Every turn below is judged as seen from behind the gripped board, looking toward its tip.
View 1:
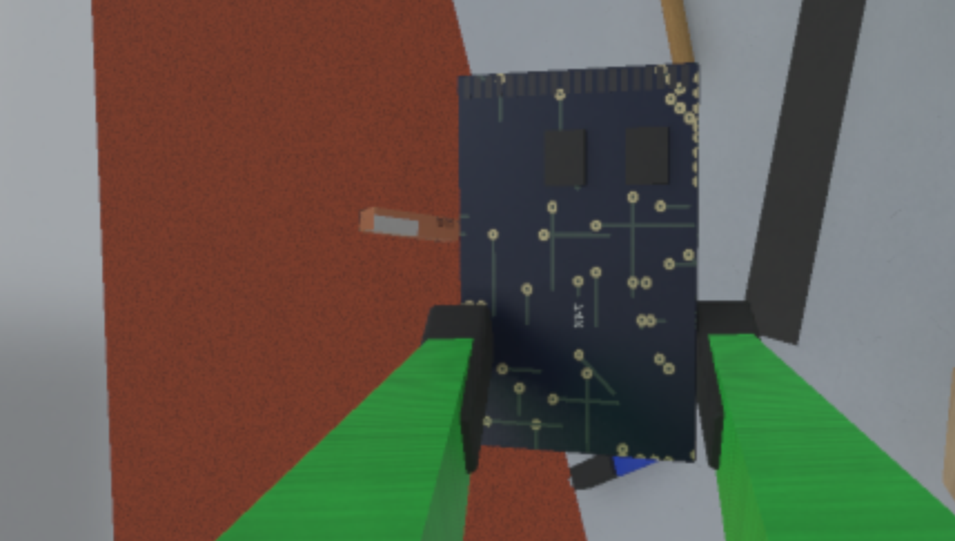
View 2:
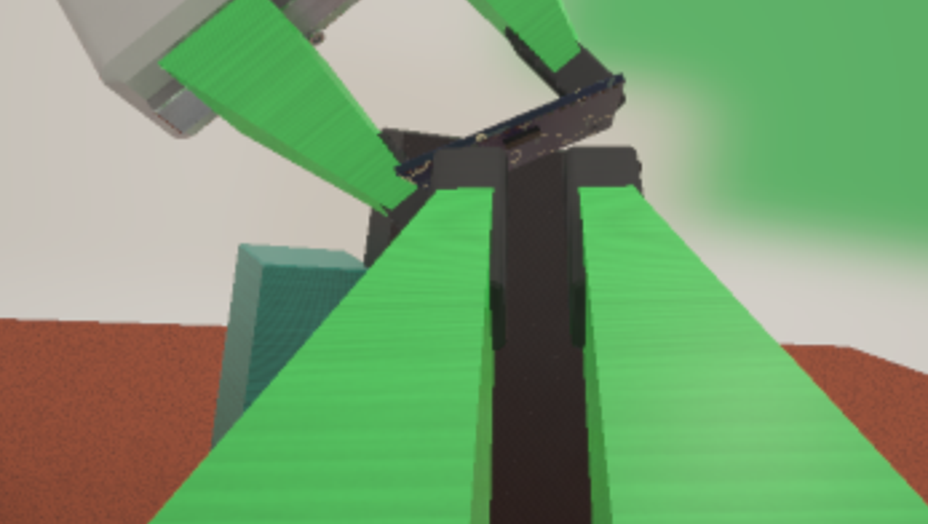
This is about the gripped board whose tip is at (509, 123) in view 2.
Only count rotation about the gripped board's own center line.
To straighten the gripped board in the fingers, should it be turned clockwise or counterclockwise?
clockwise
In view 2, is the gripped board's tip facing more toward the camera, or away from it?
toward
